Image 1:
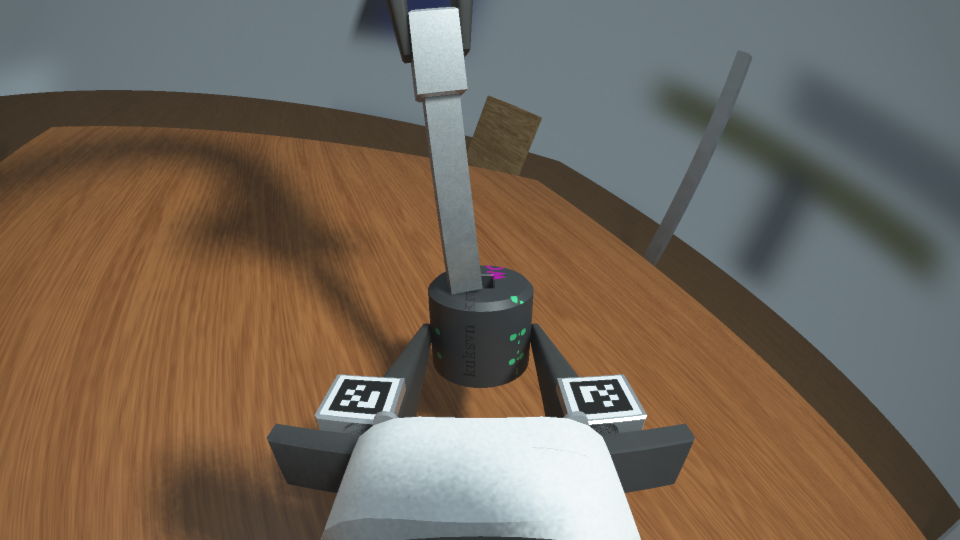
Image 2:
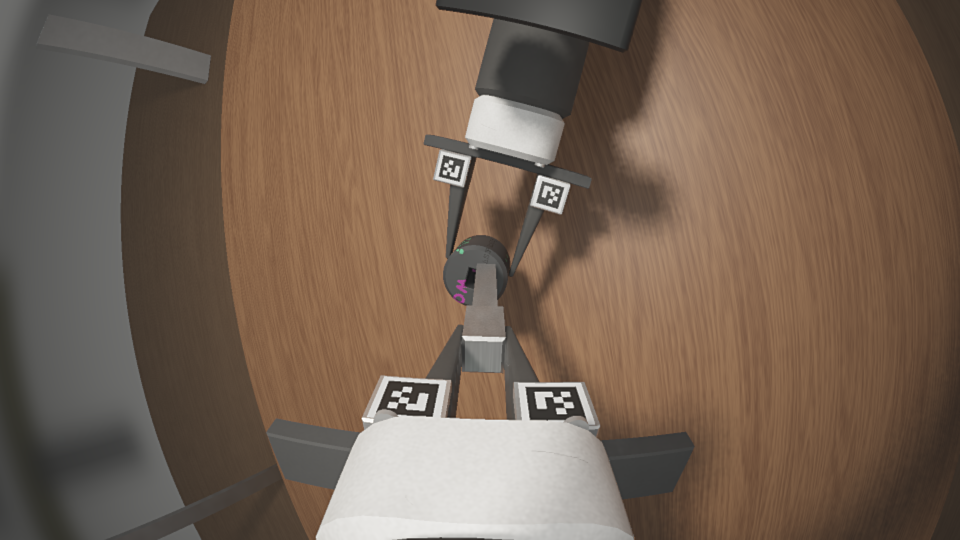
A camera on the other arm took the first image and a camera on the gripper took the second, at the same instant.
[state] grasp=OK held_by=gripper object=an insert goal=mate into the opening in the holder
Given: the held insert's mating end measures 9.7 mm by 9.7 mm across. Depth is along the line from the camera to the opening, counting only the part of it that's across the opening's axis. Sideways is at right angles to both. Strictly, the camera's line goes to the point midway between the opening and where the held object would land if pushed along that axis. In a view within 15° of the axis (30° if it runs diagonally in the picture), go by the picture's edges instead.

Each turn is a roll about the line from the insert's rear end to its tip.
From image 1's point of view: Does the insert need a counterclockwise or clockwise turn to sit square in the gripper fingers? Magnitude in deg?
0°
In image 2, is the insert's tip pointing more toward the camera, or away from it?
Away
